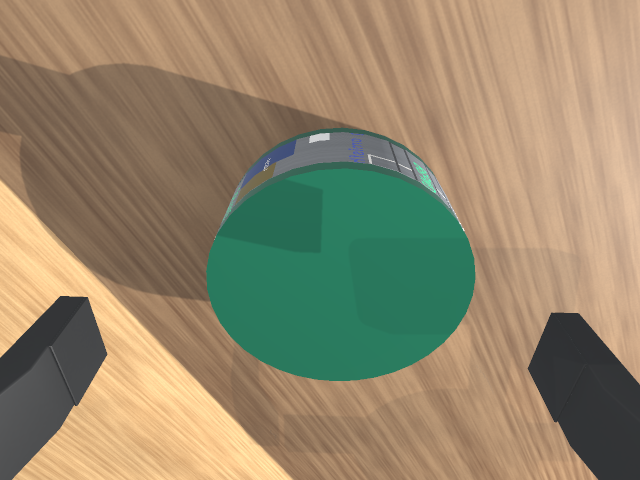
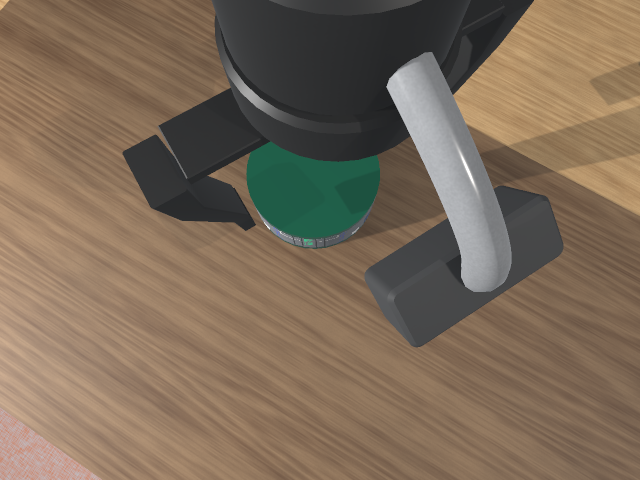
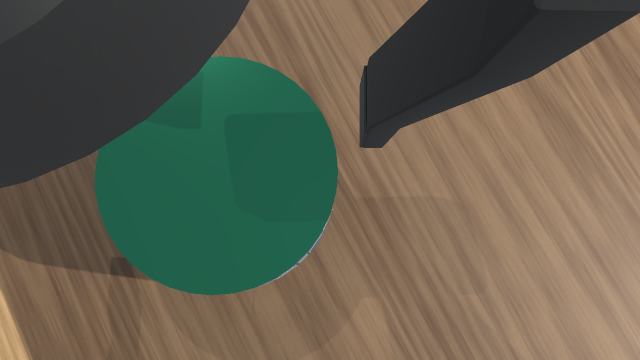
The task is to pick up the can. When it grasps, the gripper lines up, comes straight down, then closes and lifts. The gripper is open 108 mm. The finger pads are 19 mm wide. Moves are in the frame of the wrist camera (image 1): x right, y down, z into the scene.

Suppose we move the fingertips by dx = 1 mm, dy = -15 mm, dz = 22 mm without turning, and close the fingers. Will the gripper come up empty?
Yes.
